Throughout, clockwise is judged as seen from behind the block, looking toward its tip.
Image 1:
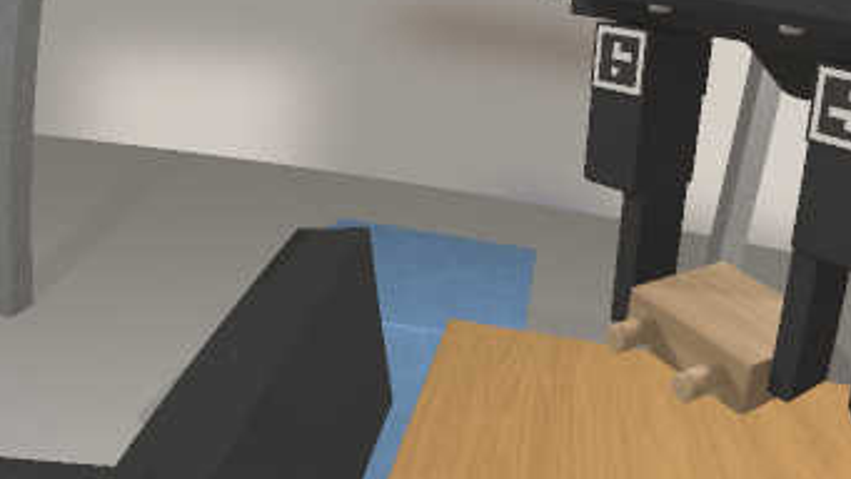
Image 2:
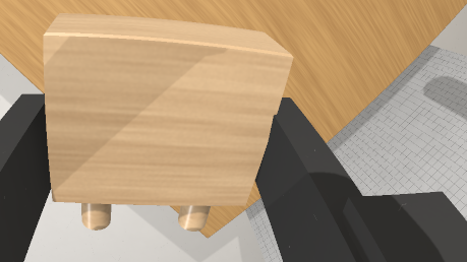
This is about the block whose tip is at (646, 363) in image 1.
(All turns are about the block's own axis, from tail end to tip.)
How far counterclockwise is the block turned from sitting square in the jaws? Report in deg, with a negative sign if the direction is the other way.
6
